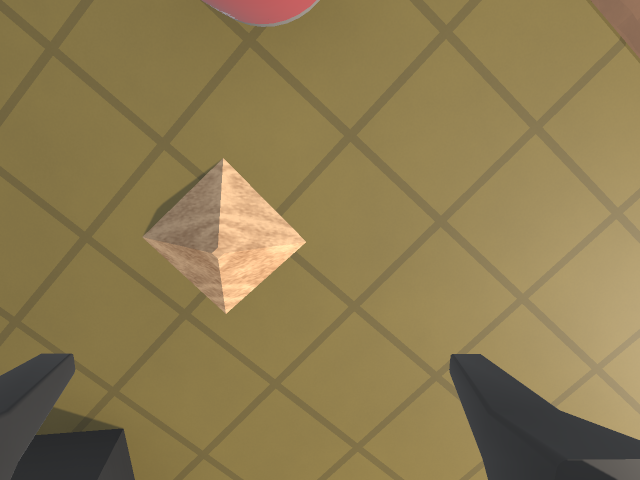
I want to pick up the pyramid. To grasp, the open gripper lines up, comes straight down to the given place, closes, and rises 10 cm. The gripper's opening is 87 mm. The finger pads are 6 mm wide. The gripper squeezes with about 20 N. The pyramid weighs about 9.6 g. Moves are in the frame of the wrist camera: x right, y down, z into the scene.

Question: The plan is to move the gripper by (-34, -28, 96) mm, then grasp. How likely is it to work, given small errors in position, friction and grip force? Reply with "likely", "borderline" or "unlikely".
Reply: unlikely
